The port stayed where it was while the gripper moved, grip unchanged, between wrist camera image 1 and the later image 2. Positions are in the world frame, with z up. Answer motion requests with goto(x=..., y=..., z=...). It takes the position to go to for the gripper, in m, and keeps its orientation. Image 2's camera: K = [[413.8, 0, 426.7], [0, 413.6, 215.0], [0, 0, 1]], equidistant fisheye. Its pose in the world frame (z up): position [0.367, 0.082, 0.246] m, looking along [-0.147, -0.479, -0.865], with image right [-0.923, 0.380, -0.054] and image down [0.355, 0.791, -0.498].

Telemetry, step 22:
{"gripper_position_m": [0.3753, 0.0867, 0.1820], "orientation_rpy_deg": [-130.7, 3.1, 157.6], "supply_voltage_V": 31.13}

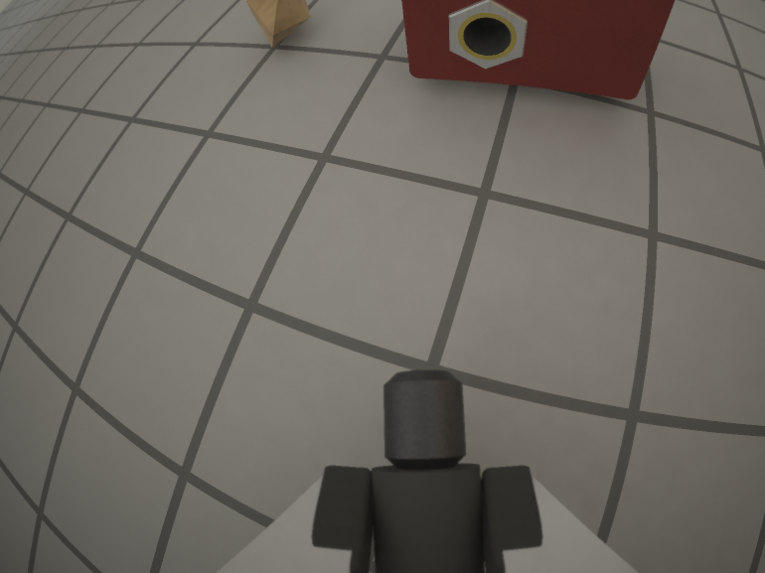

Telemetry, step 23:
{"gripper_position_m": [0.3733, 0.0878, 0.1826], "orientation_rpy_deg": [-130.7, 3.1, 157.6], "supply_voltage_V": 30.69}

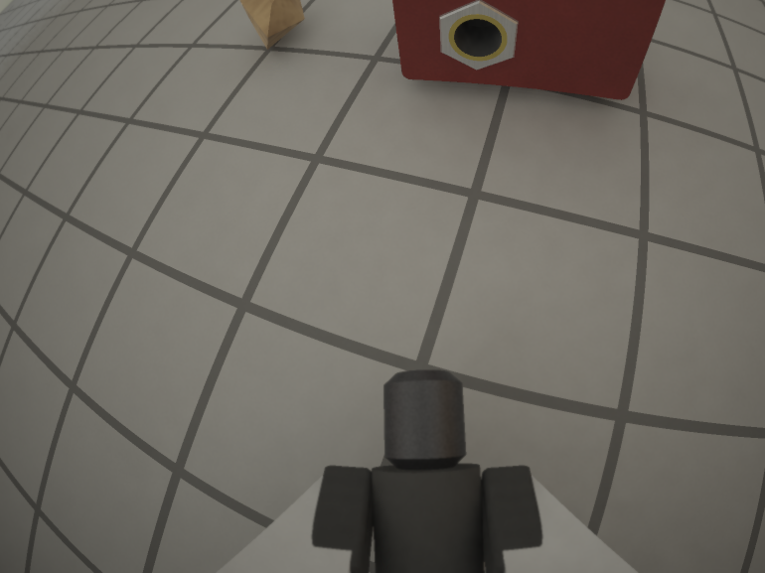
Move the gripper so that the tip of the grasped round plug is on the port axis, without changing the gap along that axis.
goto(x=0.3712, y=0.0890, z=0.1826)
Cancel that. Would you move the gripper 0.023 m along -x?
goto(x=0.3503, y=0.0878, z=0.1826)
